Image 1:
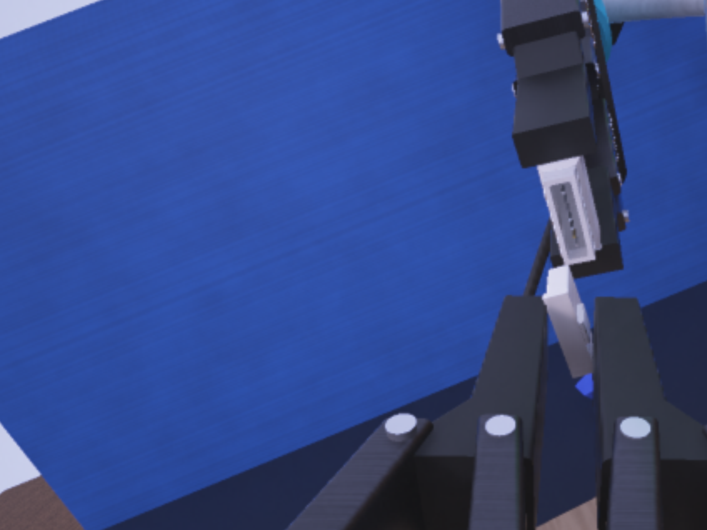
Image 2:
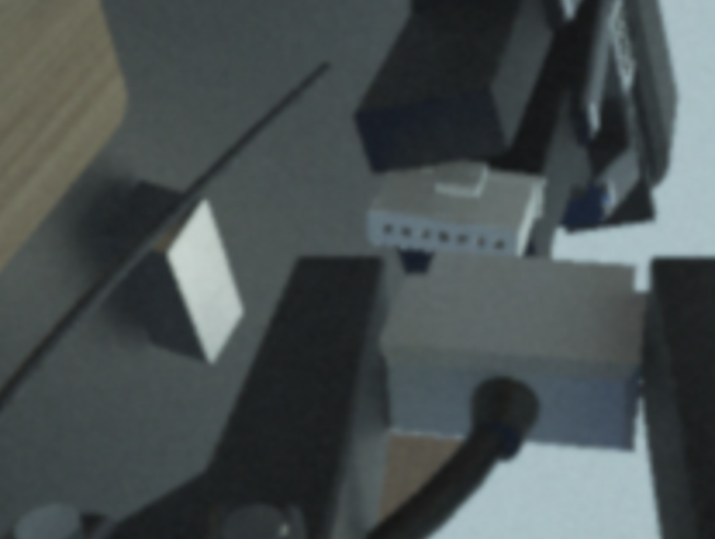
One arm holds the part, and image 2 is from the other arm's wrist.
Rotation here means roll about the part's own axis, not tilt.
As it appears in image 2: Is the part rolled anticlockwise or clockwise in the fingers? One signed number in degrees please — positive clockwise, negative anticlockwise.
18
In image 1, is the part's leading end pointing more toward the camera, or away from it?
away
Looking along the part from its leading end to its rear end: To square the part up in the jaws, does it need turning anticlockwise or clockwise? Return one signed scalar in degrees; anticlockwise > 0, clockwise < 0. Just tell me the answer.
18
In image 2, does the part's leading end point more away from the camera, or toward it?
toward
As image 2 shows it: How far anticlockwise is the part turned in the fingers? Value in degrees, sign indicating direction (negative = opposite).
-18
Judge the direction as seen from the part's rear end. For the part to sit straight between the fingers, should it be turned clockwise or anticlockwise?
clockwise
